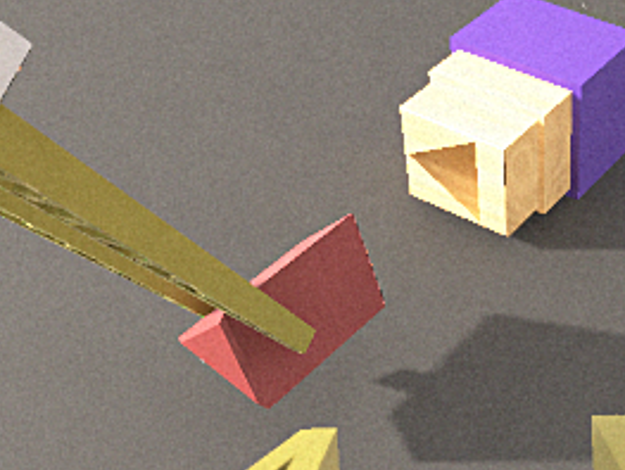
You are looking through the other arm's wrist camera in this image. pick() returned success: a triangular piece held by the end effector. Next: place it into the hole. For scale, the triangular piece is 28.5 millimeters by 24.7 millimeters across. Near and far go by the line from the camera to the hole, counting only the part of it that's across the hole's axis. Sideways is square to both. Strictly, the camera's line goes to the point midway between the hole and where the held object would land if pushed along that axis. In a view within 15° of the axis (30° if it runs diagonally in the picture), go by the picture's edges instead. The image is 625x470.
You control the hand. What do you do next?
Twist the triangular piece 13 degrees clockwise, as seen from its rear end. Shift the triangular piece 2.4 mm down in the image and 9.1 mm away from the camera. Then guide it straight in.

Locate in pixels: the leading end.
[349, 251]

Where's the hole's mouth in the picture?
[454, 173]

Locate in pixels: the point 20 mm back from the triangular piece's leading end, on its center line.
[293, 297]

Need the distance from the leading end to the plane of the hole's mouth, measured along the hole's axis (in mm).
49.0

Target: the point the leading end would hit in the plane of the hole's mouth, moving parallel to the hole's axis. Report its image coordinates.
[463, 153]
